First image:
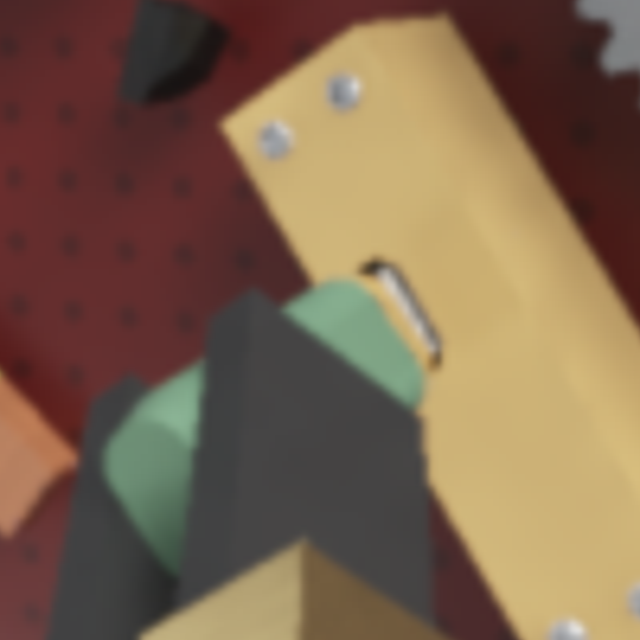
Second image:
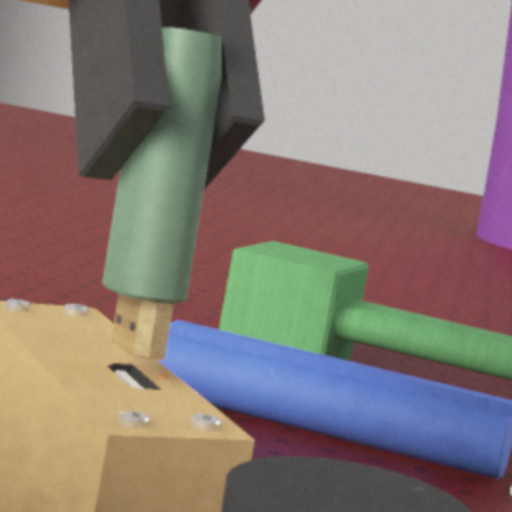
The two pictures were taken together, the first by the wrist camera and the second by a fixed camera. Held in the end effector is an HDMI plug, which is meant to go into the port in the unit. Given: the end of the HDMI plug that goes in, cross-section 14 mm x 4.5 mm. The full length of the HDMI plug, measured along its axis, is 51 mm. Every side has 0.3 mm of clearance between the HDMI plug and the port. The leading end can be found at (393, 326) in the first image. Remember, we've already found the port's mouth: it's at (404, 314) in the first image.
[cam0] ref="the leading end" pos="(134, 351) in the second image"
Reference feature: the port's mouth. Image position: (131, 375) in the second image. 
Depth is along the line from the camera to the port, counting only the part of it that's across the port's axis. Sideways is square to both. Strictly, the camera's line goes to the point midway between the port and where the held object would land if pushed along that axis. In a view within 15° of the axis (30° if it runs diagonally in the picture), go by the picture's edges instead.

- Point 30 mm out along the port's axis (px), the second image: (165, 188)
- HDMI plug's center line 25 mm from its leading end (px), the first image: (301, 400)
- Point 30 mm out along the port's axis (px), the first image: (282, 378)
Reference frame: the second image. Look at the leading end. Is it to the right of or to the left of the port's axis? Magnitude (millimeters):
0.2 mm left
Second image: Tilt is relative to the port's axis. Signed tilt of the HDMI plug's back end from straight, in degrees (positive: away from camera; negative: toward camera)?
+4°
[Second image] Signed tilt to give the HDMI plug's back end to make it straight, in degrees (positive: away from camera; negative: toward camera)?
-4°
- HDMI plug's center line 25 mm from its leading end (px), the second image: (159, 193)
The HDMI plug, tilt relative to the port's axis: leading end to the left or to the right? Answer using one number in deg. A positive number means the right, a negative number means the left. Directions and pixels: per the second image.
1
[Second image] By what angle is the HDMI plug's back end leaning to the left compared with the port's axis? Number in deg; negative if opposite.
1
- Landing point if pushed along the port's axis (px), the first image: (406, 319)
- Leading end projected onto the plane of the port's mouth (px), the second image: (130, 374)
